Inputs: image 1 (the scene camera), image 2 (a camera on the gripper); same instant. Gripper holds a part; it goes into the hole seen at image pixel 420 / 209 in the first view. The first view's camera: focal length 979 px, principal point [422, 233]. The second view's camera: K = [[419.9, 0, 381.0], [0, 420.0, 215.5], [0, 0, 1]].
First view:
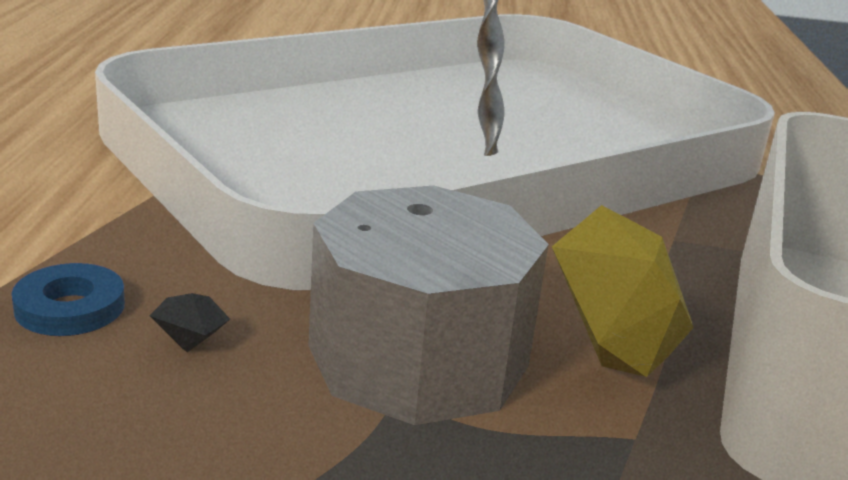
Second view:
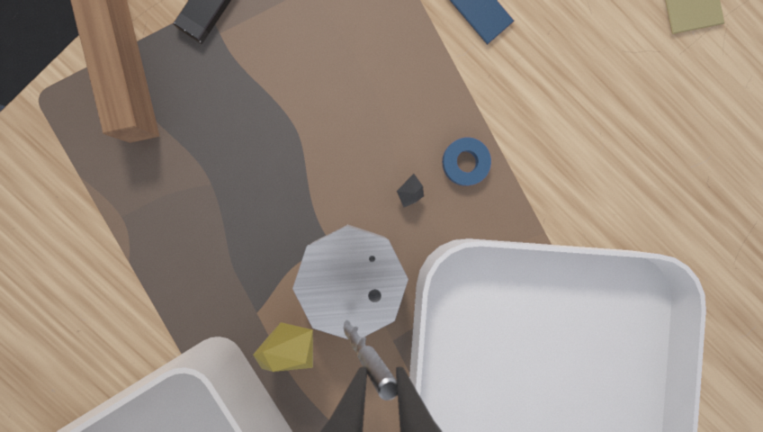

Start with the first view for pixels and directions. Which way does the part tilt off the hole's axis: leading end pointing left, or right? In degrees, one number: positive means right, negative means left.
7.0
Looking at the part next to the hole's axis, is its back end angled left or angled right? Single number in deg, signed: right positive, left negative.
-7.0
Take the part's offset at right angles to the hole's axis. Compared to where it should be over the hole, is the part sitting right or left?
right
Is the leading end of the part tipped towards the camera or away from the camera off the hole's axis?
Towards
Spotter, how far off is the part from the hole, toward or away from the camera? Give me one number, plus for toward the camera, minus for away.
+2.2 mm
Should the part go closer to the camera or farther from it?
Farther
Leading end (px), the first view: [491, 153]
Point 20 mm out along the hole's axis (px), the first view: [426, 135]
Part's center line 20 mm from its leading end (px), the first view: [490, 70]
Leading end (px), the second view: [348, 326]
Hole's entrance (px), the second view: [374, 295]
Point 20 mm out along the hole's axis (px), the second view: [376, 304]
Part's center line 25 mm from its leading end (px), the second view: [359, 342]
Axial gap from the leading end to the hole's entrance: 18.2 mm
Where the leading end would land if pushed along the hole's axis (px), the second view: [349, 316]
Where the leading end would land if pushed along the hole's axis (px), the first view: [482, 220]
